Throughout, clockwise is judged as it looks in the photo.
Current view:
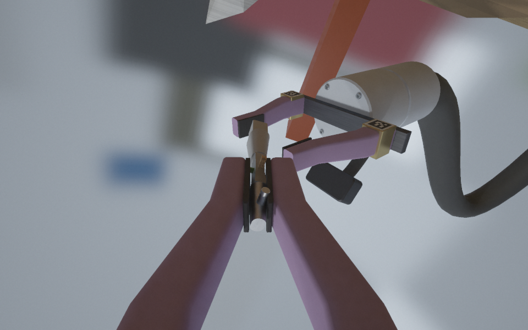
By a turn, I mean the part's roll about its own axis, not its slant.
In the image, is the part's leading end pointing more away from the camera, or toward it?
Away
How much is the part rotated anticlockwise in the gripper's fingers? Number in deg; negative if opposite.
-16.2
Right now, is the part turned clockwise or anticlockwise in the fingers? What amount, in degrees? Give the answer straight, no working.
16.2° clockwise
